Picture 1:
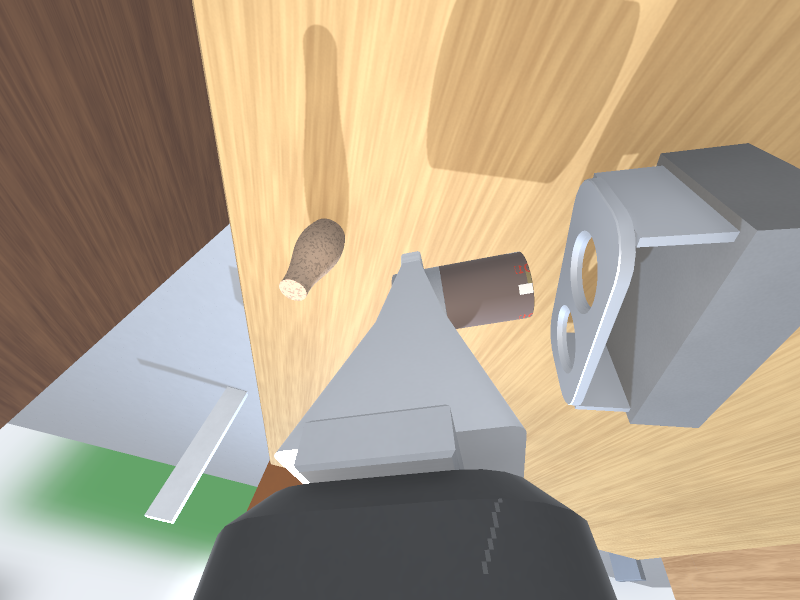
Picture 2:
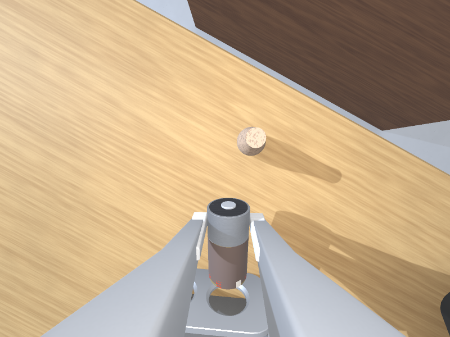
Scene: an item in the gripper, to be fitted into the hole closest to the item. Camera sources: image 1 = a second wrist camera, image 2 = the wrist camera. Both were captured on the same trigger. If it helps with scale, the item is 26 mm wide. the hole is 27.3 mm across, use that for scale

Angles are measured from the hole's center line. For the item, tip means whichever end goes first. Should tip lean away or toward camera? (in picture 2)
toward
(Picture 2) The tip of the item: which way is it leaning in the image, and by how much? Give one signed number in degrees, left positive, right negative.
-2°
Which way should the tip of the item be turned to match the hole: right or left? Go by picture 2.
Left
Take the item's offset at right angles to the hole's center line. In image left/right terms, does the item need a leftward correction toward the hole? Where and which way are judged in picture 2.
No
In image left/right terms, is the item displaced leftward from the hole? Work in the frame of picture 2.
Yes
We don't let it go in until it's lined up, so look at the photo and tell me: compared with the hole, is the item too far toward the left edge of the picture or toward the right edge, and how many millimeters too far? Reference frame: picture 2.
Toward the left edge, 1.2 mm
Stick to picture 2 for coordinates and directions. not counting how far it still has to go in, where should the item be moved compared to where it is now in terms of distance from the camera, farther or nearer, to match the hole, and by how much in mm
farther, 4.3 mm
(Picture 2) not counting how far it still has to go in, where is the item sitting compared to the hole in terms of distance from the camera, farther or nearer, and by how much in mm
nearer, 4.3 mm
